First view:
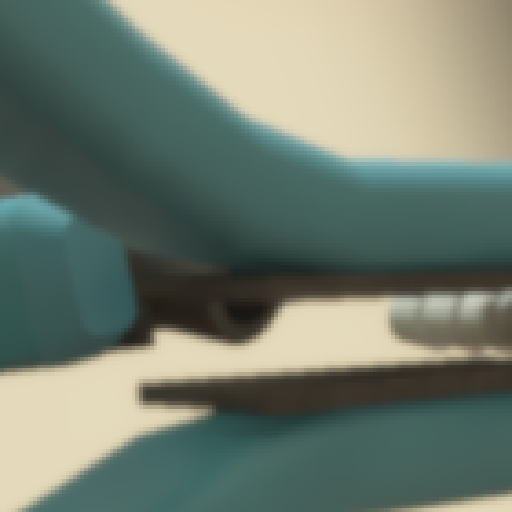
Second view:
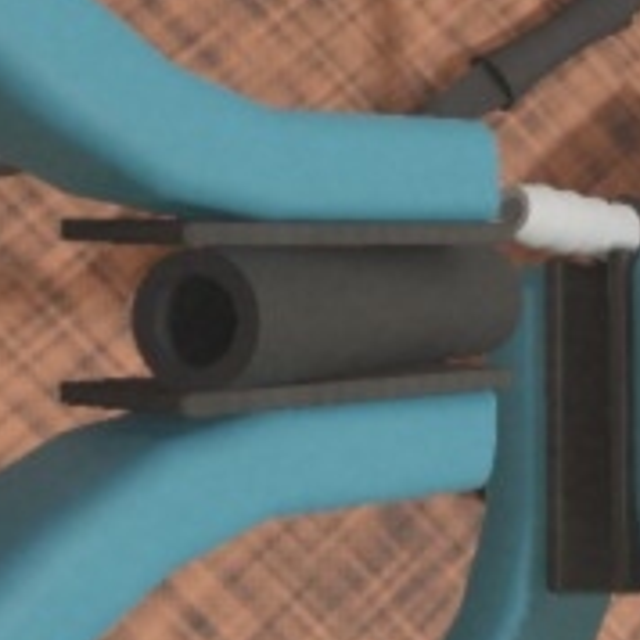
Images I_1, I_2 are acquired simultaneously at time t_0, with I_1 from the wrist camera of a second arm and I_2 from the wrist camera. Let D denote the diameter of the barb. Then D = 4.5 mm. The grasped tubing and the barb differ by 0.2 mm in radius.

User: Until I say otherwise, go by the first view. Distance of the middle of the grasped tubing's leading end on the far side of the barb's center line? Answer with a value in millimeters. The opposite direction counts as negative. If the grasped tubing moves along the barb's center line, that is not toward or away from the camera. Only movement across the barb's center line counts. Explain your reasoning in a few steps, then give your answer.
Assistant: The first view: leading end at (250, 288), barb at (408, 316)
The second view: leading end at (472, 297), barb at (510, 210)
Let g be the gap along the axis, d the offset away from the first view's camera, and s the offset downward in the first view
s ≈ -1.5 mm
In the first view it looks 9.8 mm out along the axis: 0.69 g - 0.72 d - 0.01 s = 9.8
In the second view it looks 1.1 mm out along the axis: 0.63 g + 0.28 d + 0.72 s = 1.1
Solving: g = 6.7 mm, d = -7.2 mm
So: -7.2
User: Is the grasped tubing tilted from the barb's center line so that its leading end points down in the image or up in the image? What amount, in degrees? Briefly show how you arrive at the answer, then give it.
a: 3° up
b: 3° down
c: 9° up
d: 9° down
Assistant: Leading end at (250, 288)
10 mm back along its center line: (128, 260)
If it were straight, that would be at (146, 286)
The difference has a component of 24.3 px up in the image
At about 15.17 px/mm, that's 24.3 / 15.17 = 1.6 mm
Its rear end leans asin(1.6 / 10) = 9° that way, so its leading end points down in the image
So: d
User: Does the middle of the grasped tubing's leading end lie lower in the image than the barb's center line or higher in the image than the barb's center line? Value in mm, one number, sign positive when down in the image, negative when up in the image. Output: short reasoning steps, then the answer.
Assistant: Leading end at (250, 288), barb at (408, 316)
Gap along the axis ≈ 6.6 mm
Pushed straight on, it lands at (322, 290)
Its miss has a component of 23.3 px up in the image
Scale that way ≈ 15.62 px/mm
Offset = 23.3 / 15.62 = 1.5 mm
So: -1.5
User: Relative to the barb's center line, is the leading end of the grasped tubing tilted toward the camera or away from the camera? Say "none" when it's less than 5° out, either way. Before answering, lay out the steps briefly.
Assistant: Leading end at (250, 288)
10 mm back along its center line: (128, 260)
If it were straight, that would be at (146, 286)
The difference has a component of 22.8 px toward the camera
At about 13.15 px/mm, that's 22.8 / 13.15 = 1.7 mm
Its rear end leans asin(1.7 / 10) = 10° that way, so its leading end points away from the camera
So: Away
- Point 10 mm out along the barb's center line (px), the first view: (301, 312)
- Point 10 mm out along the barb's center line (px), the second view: (413, 188)
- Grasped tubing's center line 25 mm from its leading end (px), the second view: (247, 316)
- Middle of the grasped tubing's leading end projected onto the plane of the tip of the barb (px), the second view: (535, 307)
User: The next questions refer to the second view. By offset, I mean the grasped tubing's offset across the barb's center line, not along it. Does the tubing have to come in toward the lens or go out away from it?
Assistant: out
